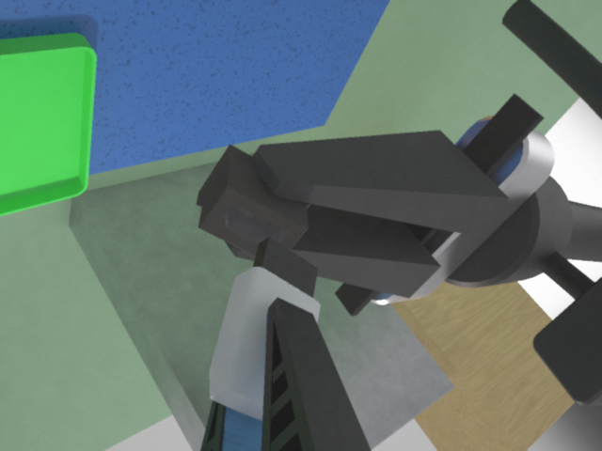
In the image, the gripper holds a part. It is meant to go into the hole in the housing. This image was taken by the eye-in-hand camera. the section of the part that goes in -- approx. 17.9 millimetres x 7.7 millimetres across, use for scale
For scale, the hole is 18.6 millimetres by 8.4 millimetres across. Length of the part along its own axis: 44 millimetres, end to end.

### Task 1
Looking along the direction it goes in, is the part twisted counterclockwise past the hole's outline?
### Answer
No.

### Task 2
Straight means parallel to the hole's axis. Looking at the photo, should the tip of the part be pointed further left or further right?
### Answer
It should be pointed further left.

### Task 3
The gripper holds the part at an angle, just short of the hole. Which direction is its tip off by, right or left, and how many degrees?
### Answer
Right, 11 degrees

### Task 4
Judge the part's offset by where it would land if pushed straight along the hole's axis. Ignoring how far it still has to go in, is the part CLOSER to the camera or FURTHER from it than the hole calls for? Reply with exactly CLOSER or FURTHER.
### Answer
FURTHER

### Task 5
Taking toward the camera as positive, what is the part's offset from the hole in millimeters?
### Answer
-1.5 mm

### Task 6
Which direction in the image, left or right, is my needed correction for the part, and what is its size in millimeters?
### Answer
Left, 9.2 mm

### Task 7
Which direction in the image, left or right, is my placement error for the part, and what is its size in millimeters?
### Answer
Right, 9.2 mm

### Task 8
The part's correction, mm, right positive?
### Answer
-9.2 mm

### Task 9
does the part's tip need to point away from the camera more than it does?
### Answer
yes

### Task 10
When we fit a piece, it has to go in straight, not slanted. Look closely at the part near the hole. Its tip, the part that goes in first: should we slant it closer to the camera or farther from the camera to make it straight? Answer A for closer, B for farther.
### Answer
B

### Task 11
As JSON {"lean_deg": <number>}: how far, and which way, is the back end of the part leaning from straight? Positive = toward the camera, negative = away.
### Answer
{"lean_deg": -18}
